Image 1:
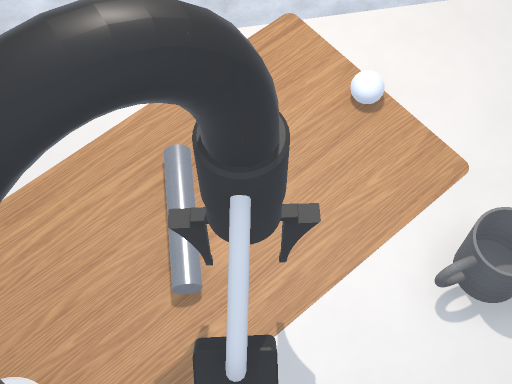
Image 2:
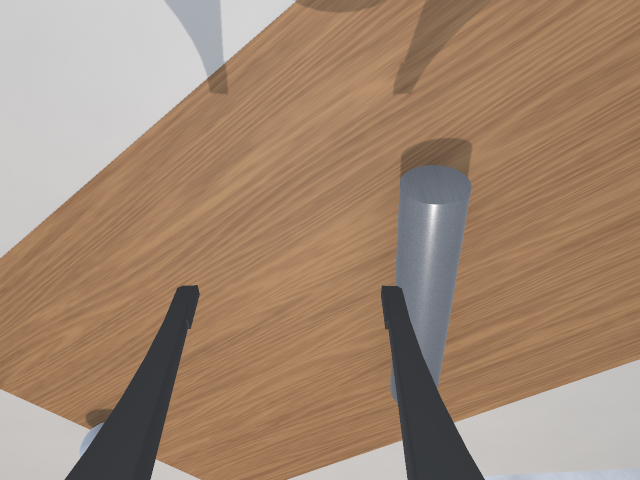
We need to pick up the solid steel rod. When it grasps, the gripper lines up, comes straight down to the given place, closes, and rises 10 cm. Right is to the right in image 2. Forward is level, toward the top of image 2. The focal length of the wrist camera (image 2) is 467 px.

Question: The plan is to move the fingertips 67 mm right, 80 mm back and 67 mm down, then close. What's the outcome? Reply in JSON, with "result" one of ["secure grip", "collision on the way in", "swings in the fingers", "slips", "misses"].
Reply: {"result": "secure grip"}

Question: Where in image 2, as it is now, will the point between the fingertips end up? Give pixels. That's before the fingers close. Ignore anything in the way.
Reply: [421, 301]

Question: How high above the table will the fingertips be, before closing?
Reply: 11 mm

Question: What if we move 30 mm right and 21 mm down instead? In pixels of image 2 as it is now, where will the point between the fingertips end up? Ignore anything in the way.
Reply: [372, 248]

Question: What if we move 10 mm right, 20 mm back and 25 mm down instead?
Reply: [318, 279]

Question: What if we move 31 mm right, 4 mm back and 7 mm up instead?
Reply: [382, 313]

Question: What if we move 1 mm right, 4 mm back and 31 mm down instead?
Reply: [295, 237]
